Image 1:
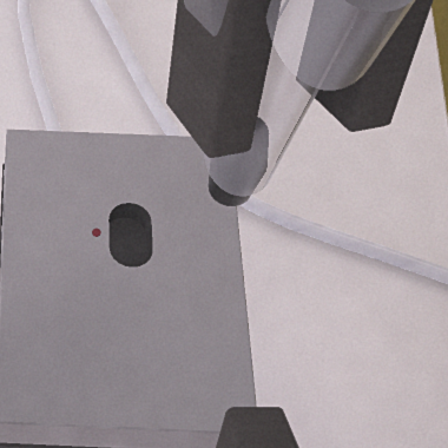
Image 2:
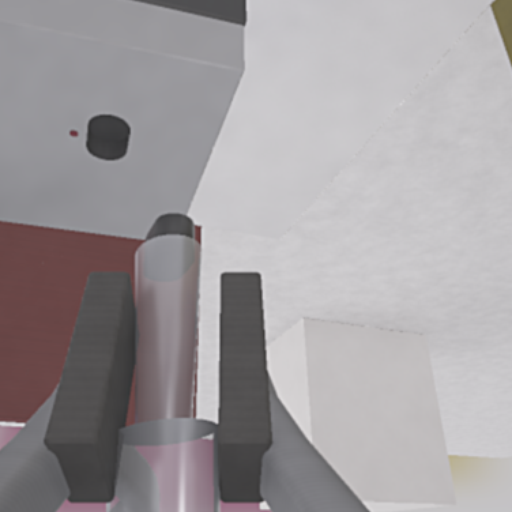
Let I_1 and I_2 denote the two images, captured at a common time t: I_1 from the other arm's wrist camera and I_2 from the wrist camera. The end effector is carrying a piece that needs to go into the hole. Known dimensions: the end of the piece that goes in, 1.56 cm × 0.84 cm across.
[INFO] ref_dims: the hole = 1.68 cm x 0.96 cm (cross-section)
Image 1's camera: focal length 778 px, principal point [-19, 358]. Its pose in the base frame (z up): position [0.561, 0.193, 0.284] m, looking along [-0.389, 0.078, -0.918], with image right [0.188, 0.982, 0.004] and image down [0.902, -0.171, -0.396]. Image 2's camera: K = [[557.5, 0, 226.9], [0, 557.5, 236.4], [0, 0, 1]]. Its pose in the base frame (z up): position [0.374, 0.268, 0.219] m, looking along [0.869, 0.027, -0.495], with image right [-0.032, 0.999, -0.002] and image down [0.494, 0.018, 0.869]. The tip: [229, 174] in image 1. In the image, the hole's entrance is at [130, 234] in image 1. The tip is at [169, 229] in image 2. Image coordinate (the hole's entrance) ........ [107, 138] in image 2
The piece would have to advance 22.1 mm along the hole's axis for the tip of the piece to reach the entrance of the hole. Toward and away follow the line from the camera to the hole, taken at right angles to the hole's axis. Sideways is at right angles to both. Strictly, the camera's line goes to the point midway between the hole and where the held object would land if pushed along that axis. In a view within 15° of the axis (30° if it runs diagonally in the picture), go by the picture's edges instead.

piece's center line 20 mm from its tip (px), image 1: [267, 105]
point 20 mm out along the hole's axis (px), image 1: [148, 179]
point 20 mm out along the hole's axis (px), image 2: [97, 212]
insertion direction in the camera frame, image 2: [0.00, -0.87, 0.49]
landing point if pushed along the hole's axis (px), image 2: [174, 148]
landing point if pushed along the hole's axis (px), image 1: [200, 235]

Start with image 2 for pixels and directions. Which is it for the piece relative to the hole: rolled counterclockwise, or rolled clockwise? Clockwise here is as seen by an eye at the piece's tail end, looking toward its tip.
clockwise

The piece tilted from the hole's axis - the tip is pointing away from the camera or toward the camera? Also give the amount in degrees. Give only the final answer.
toward, 1 degree

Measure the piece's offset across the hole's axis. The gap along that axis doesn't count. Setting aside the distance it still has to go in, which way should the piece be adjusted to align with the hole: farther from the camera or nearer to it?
Nearer

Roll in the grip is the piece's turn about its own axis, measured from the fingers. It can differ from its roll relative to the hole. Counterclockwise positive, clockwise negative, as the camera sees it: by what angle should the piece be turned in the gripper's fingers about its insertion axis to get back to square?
23°

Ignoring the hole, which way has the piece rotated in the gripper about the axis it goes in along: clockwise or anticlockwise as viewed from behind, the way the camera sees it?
clockwise

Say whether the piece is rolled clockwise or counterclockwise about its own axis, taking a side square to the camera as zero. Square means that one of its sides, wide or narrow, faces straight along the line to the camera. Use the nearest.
clockwise
